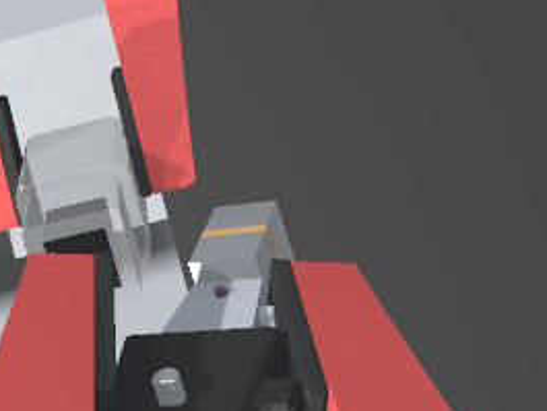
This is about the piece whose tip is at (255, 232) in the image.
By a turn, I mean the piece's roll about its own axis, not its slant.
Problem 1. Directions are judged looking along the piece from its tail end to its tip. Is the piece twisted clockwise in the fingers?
no
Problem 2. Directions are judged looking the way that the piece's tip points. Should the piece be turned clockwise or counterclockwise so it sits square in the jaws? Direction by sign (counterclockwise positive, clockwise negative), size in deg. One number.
-21
